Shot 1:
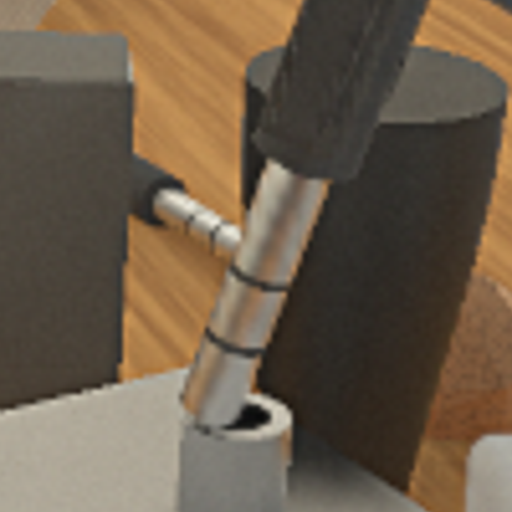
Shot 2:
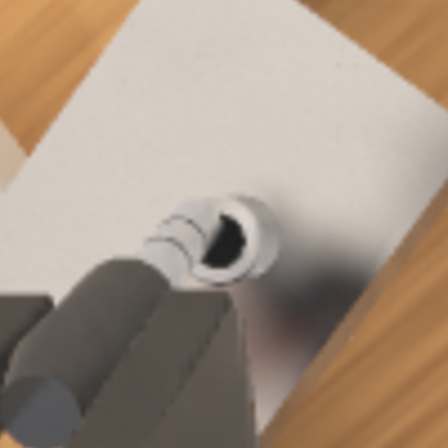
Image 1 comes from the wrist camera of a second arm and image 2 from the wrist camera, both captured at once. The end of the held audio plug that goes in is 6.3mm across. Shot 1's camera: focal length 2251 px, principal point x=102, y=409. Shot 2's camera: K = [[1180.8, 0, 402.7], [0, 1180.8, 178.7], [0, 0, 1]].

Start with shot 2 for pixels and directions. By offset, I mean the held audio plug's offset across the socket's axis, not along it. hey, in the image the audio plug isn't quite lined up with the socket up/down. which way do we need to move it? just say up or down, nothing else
down

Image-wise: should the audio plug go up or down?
Down

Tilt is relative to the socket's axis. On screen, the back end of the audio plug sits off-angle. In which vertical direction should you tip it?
Up

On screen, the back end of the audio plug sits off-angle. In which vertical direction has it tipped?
Down

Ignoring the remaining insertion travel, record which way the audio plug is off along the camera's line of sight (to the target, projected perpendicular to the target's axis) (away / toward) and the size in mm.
Away, 2 mm

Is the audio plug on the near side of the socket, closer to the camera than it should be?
No
